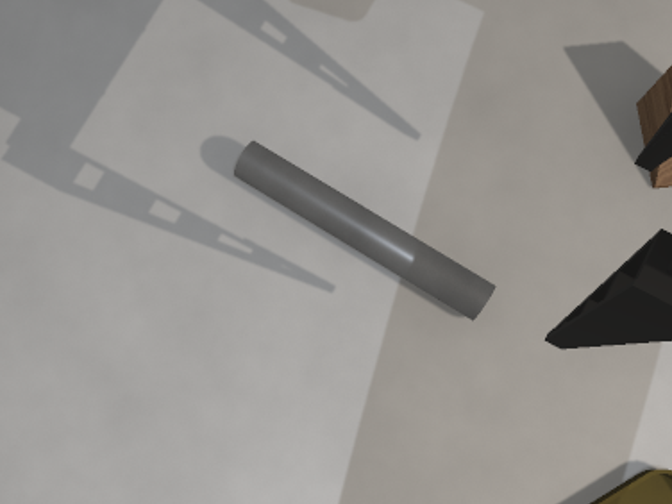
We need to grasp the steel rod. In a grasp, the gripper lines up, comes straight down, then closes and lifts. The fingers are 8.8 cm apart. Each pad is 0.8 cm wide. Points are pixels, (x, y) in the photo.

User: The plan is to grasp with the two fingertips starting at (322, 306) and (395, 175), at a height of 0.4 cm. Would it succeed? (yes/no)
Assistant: yes
